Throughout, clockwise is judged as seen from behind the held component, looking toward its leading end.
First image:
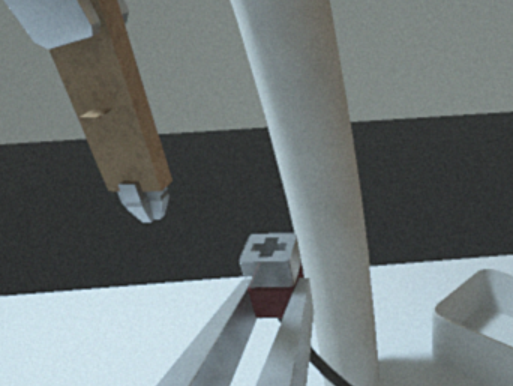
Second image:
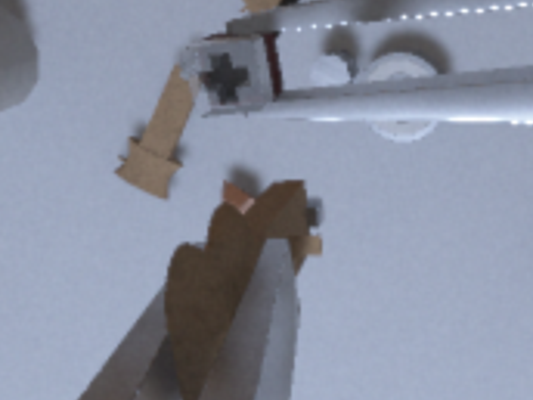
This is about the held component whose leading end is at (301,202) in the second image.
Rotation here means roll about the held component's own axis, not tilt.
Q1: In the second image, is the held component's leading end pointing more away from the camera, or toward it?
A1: Away

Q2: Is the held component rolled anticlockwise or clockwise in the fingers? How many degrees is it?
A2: 0°
